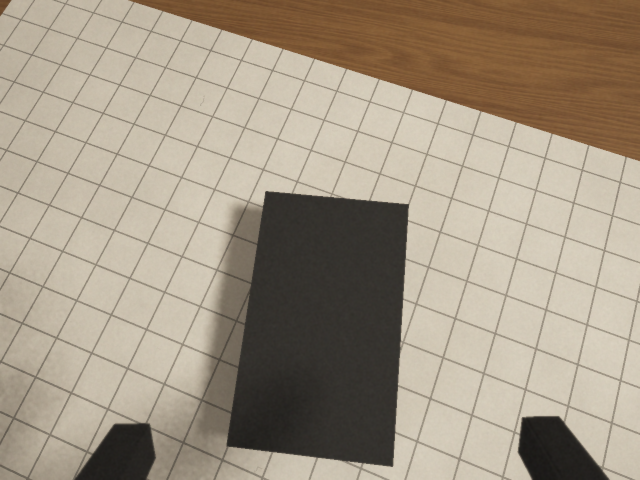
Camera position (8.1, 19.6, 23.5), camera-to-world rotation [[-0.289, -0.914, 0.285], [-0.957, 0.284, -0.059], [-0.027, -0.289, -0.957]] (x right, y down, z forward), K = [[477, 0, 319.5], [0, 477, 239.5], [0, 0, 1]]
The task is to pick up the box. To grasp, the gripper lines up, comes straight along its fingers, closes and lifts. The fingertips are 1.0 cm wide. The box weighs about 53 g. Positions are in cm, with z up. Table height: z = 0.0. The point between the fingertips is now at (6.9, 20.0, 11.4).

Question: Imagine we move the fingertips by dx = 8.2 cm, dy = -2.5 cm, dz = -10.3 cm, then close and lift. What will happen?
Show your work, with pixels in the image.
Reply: Open fingertips: (245, 230) and (420, 225)
Their height above the table: 1.1 cm
Way in: clear.
The fingers overlap it by 2.5 cm from their tips.
Width at the pads: 6.9 cm
Once gripped, the pads press on it about 5° from head-on.
Weight: about 53 g
Center of mass: (324, 321)
The pads can hold that.
Answer: It's held firmly, and lifts cleanly.

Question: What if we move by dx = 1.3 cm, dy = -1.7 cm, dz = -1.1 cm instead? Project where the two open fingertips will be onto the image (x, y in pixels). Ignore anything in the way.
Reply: (219, 365) and (540, 358)

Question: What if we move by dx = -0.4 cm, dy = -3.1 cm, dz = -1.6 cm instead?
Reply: (290, 414) and (612, 408)

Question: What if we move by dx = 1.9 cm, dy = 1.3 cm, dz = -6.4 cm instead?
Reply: (172, 379) and (402, 374)

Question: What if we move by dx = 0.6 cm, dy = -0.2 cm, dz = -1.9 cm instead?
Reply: (180, 409) and (491, 404)

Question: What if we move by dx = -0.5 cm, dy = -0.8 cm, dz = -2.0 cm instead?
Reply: (212, 442) and (528, 437)

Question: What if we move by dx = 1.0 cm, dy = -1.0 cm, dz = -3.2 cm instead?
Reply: (217, 385) and (498, 379)

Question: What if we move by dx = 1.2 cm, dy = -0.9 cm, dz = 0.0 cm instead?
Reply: (177, 378) and (531, 371)
